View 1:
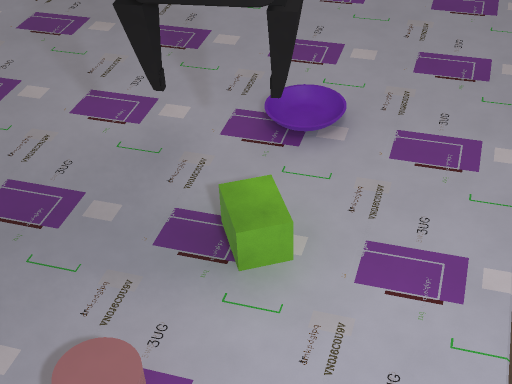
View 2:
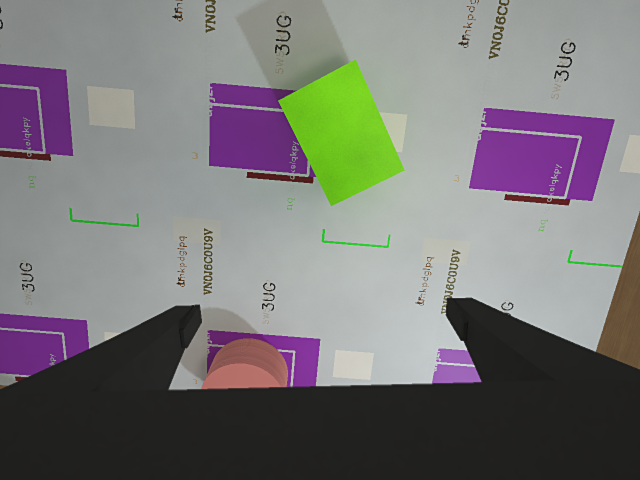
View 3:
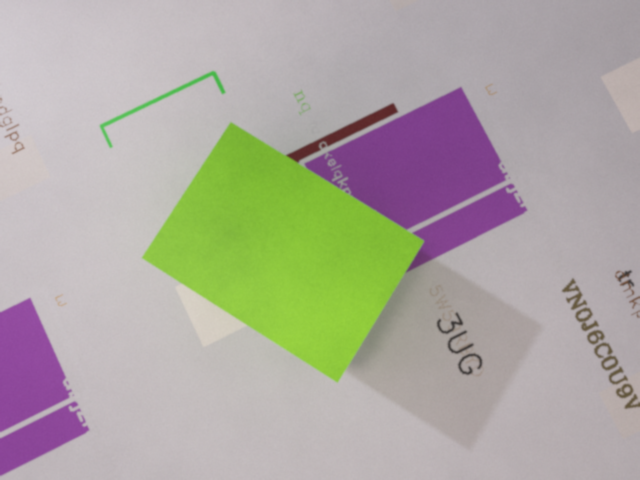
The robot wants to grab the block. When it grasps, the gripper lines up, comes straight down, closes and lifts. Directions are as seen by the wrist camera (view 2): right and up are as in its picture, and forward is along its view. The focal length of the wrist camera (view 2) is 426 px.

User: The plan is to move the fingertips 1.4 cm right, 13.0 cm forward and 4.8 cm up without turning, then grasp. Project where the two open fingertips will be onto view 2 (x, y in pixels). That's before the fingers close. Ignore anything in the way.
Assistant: [283, 199] and [406, 196]

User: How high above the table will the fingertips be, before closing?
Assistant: 3.7 cm

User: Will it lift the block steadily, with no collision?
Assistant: No

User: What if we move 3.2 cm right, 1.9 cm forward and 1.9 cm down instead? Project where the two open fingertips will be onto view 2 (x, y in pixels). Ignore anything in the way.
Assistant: [306, 357] and [521, 351]

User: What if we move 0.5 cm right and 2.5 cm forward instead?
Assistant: [233, 301] and [439, 295]

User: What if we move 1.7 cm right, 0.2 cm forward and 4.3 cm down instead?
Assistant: [256, 446] and [498, 440]

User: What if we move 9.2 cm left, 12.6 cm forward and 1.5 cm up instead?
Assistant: [108, 253] and [233, 249]
